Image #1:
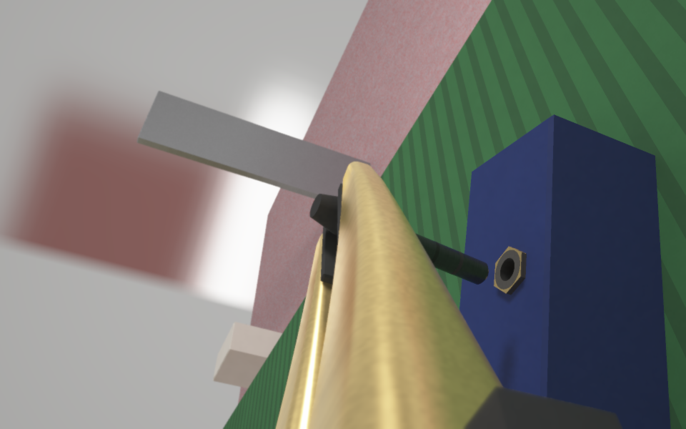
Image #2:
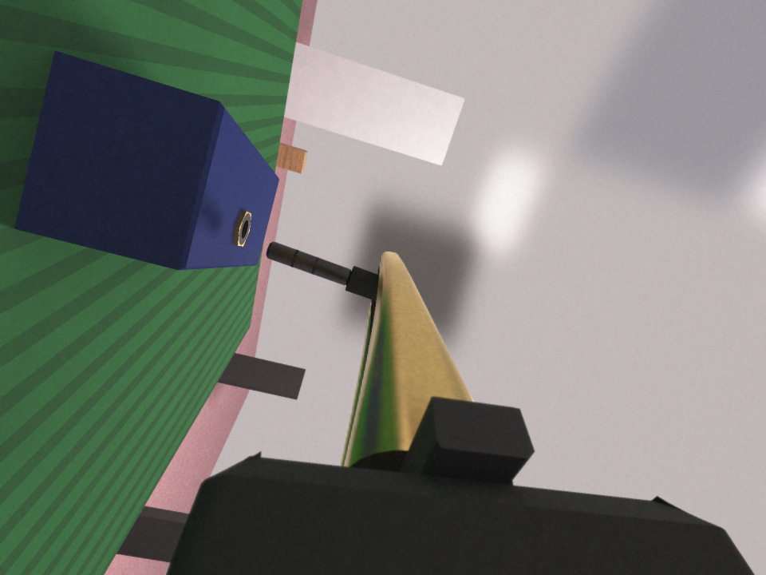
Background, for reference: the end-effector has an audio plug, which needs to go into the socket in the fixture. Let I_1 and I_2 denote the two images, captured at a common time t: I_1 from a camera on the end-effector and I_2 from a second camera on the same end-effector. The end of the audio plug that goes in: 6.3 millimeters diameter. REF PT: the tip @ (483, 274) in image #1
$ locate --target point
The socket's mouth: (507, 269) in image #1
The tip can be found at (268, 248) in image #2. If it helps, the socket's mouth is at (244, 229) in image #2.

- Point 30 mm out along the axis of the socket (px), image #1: (413, 240)
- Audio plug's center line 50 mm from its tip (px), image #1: (317, 206)
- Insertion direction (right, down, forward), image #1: [0.92, 0.29, 0.27]
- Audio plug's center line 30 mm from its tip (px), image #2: (349, 278)
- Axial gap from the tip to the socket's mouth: 1.05 cm
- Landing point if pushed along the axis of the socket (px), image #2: (237, 240)
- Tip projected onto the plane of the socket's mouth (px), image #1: (516, 284)
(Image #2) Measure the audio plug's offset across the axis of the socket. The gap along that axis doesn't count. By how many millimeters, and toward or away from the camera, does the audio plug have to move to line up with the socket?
5.4 mm away from the camera.
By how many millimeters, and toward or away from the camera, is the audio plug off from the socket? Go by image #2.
5.4 mm toward the camera.
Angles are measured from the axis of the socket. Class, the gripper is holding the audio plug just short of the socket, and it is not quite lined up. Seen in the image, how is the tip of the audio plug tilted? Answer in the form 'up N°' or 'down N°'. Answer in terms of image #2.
up 5.0°
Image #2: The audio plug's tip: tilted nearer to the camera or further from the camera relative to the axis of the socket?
Nearer
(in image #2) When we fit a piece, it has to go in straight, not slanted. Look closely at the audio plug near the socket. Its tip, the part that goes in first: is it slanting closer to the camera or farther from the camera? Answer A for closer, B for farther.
A
